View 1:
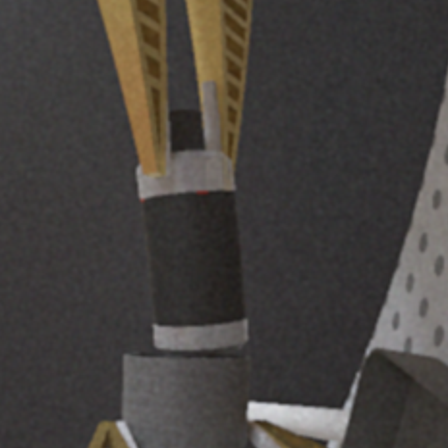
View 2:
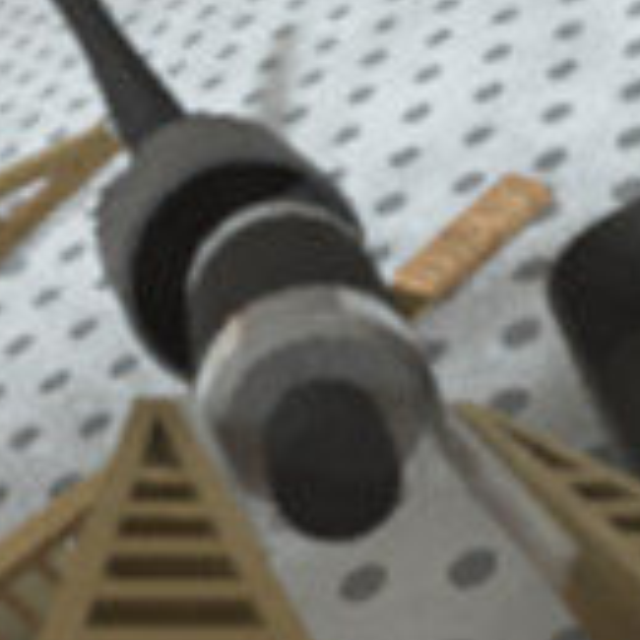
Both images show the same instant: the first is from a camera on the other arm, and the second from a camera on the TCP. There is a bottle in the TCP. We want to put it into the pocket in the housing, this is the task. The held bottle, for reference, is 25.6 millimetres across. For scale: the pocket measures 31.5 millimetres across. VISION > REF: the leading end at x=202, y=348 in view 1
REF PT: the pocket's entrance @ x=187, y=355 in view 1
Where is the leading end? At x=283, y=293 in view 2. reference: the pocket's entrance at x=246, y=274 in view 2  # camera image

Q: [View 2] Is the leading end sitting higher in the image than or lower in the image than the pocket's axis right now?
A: Lower
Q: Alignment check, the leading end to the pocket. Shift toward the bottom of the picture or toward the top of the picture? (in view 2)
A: Up
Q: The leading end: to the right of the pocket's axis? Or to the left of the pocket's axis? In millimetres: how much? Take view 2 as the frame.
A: Right, 4.8 mm
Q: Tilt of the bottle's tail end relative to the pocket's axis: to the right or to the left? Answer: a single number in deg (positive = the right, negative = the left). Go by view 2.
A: -9
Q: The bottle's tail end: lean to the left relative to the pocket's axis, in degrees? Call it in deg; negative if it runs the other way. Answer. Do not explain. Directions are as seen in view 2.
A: +9
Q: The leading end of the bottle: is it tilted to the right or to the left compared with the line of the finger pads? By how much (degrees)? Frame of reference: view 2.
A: Right, 9°
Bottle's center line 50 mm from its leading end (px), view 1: x=184, y=165
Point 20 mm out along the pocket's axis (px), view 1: x=187, y=281
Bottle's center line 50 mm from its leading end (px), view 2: x=322, y=428
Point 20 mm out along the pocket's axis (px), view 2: x=282, y=320
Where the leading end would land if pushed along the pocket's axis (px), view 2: x=279, y=289
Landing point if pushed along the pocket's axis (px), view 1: x=201, y=355
